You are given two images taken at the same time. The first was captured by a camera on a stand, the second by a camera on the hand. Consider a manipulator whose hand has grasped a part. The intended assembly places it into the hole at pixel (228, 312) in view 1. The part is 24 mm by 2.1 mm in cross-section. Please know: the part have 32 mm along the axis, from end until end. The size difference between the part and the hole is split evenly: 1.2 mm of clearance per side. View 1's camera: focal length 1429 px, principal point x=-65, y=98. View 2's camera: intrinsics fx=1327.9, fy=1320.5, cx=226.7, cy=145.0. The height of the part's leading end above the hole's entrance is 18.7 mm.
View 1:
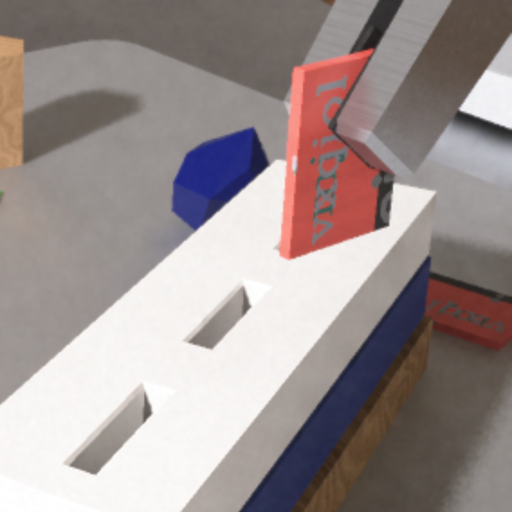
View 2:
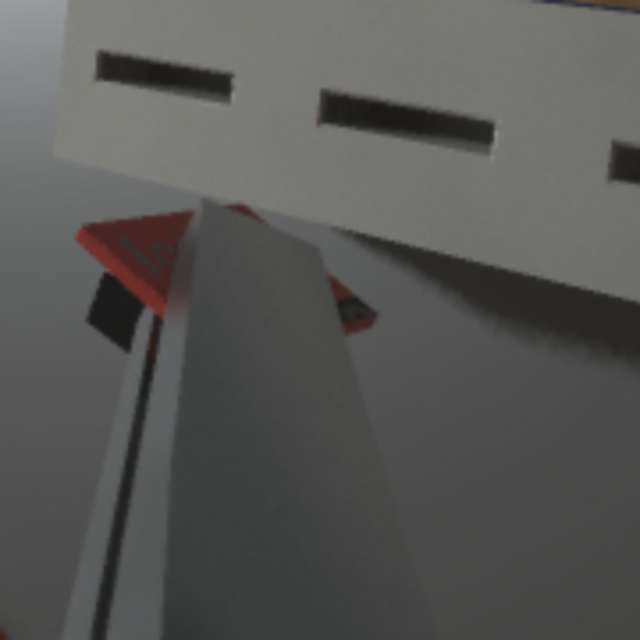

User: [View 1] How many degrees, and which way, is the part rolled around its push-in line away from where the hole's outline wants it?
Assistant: 23° clockwise.

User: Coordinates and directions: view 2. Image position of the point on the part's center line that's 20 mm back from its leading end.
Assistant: x=213, y=282

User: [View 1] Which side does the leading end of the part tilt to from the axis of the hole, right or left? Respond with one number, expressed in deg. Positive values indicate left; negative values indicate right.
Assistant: 0

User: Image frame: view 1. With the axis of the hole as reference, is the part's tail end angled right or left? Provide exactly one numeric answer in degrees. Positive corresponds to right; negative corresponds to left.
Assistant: 0

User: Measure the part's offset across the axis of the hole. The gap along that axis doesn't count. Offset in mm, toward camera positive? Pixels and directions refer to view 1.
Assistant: 6.6 mm

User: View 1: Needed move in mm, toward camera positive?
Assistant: -6.6 mm

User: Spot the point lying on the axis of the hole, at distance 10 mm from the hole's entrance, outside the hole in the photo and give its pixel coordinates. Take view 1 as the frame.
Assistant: x=232, y=261

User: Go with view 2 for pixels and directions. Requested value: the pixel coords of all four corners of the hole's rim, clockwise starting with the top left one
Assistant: x=324, y=92, x=494, y=123, x=489, y=156, x=320, y=123

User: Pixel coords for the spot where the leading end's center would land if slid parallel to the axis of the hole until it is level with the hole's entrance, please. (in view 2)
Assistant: x=379, y=247

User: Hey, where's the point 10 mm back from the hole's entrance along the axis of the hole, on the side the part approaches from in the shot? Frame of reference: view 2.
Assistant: x=366, y=125

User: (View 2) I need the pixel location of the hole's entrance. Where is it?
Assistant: x=403, y=123

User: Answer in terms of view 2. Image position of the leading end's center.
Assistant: x=306, y=263

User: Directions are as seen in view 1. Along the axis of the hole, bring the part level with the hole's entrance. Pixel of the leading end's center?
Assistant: x=325, y=342

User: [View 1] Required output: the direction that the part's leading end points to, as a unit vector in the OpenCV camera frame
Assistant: [0.01, 0.95, 0.32]

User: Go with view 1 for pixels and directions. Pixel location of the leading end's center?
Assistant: x=335, y=241
